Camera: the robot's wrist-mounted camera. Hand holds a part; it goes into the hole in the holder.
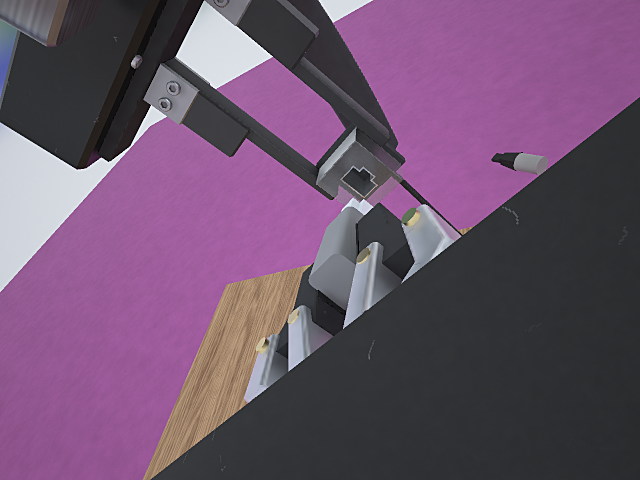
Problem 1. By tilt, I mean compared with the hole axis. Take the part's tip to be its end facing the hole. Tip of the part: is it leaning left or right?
Right.
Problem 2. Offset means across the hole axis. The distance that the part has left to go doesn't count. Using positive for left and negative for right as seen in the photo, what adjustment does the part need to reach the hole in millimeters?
+0.7 mm
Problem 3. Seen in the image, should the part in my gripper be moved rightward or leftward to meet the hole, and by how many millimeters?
Leftward, 0.7 mm
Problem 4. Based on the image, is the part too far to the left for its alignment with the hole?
No
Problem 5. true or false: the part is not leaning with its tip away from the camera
false
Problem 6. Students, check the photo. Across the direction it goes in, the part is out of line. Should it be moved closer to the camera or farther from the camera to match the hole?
Closer
